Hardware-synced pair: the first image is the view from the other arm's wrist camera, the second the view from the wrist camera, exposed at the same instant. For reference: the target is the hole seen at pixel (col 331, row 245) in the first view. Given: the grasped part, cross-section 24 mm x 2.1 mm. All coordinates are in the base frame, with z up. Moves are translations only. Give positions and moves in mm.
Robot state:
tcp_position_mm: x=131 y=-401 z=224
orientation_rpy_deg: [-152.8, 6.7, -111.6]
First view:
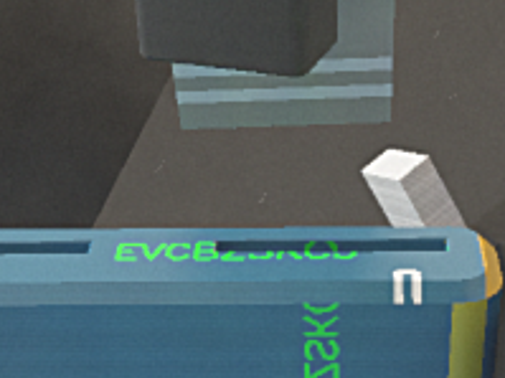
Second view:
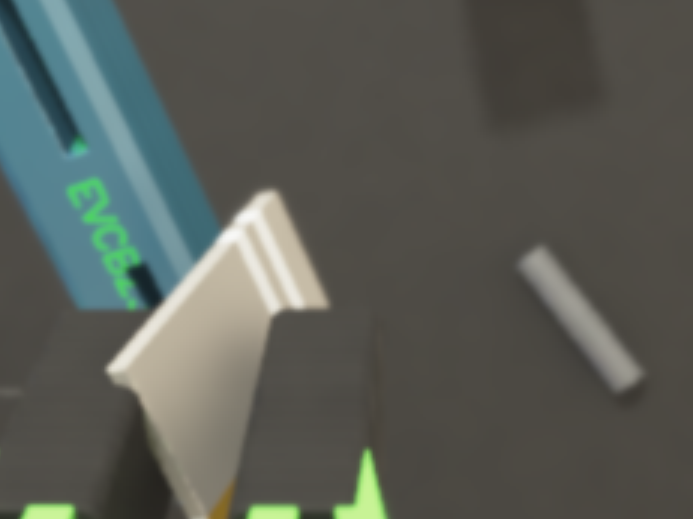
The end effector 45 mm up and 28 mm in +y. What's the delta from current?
x=0 y=28 z=45
